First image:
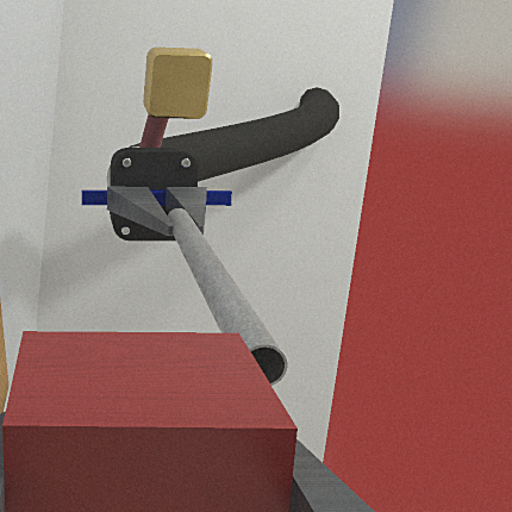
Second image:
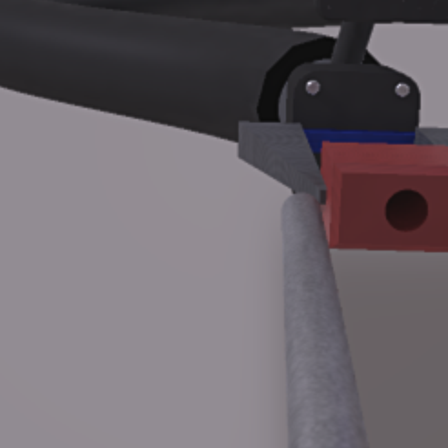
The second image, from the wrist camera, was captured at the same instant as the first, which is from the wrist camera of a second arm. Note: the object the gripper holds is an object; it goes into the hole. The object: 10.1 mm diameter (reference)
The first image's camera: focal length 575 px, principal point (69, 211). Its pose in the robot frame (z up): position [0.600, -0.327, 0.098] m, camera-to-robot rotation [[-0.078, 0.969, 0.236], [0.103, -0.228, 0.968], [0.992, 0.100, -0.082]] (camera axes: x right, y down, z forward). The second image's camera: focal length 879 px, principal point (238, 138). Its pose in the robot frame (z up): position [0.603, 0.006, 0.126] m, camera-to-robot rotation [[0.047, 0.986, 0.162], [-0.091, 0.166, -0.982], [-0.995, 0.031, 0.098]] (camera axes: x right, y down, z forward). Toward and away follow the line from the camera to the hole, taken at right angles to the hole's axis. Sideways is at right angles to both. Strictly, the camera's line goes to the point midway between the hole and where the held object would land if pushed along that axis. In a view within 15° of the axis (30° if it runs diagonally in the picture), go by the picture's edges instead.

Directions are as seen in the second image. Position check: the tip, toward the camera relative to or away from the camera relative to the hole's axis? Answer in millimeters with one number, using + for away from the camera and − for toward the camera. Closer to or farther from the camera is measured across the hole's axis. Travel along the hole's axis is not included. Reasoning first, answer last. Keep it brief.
The second image: tip at (301, 212), hole at (406, 210)
The first image: tip at (263, 366), hole at (138, 379)
Let g be the gap along the axis, d the offset away from the second image's camera, and s the offset to the right in the second image
s ≈ -24.0 mm
In the second image it looks -15.1 mm out along the axis: 0.3 g + 0.94 d + 0.16 s = -15.1
In the first image it looks -1.8 mm out along the axis: 0.5 g - 0.65 d + 0.56 s = -1.8
Solving: g = 5.4 mm, d = -13.7 mm
Answer: -13.7
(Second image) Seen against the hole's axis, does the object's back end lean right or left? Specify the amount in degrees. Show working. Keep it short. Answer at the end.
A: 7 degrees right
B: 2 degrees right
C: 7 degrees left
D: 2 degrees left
Tip at (301, 212)
50 mm back along its center line: (308, 278)
If it were straight, that would be at (317, 274)
The difference has a component of 10.0 px left
At about 5.08 px/mm, that's 10.0 / 5.08 = 2.0 mm
Its back end leans asin(2.0 / 50) = 2° that way, so its tip points right
Answer: D
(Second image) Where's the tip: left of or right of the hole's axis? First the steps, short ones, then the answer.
Tip at (301, 212), hole at (406, 210)
Gap along the axis ≈ 5.6 mm
Pushed straight in, it lands at (299, 206)
Its miss has a component of 93.2 px left
Scale that way ≈ 3.88 px/mm
Offset = 93.2 / 3.88 = 24.0 mm
Answer: left
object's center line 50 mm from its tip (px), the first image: (217, 286)
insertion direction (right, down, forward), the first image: [-0.02, 0.24, -0.97]
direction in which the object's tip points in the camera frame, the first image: [-0.05, 0.22, -0.97]
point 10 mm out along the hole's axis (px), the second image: (414, 220)
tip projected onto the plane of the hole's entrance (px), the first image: (272, 379)
